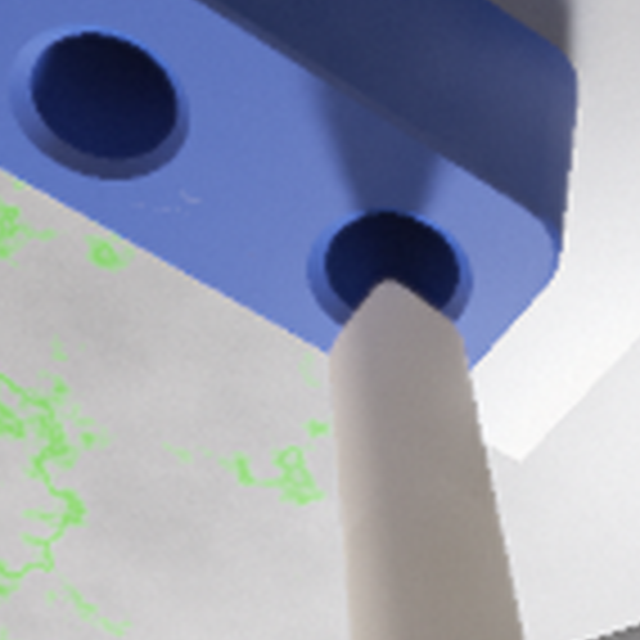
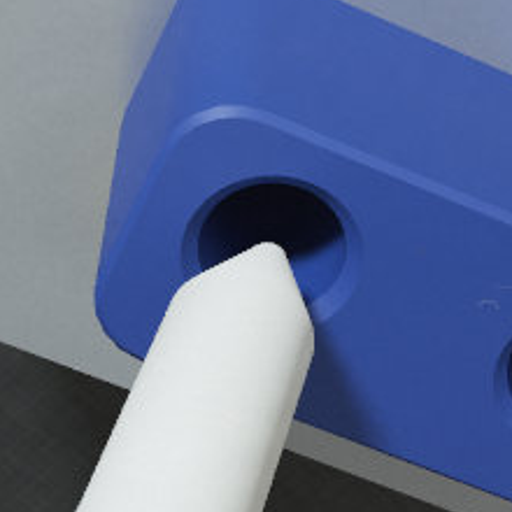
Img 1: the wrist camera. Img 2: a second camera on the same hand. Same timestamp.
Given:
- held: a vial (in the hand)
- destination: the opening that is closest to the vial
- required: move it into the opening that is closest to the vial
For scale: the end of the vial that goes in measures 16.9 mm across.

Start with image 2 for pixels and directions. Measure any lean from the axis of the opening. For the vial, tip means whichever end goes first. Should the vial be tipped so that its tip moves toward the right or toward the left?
Its tip should move toward the left.
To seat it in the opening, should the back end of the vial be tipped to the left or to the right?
right
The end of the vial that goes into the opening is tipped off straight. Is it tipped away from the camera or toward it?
toward
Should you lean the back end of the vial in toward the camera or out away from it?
toward
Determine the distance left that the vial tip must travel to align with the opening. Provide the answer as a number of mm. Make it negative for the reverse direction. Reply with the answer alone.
-0.4
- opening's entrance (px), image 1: [390, 277]
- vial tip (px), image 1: [389, 294]
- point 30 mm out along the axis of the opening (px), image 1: [351, 421]
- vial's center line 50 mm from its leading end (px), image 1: [424, 549]
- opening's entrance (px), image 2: [272, 256]
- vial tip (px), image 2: [269, 257]
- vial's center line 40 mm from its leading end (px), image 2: [184, 477]
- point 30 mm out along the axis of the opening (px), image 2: [273, 400]
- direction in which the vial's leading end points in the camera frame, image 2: [0.21, -0.50, 0.84]
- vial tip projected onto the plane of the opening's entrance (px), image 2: [269, 248]
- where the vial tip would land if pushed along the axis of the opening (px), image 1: [391, 285]
